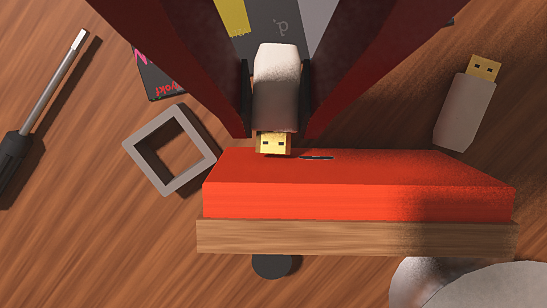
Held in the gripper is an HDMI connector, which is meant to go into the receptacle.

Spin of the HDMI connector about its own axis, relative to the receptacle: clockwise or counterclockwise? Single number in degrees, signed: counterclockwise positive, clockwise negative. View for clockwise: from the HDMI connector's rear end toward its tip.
0
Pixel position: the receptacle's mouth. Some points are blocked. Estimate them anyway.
[316, 157]
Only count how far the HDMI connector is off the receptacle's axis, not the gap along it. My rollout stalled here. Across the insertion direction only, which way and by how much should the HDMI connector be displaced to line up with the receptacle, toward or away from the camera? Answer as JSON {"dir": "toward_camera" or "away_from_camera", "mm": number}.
{"dir": "away_from_camera", "mm": 8}
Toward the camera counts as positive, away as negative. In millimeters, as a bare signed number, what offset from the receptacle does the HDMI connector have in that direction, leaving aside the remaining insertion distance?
8
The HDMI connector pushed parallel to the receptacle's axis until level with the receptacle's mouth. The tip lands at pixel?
[272, 161]
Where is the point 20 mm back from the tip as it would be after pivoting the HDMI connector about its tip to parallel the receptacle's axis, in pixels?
[273, 103]
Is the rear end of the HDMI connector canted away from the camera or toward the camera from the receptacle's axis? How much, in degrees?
12° away
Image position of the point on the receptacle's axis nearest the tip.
[316, 151]
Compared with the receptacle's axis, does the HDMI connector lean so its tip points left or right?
left
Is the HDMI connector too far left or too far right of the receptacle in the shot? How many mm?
Left, 18 mm
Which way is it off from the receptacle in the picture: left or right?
Left
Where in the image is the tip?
[272, 153]
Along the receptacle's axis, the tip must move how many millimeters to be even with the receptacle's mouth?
3 mm
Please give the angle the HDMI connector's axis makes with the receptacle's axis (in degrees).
12
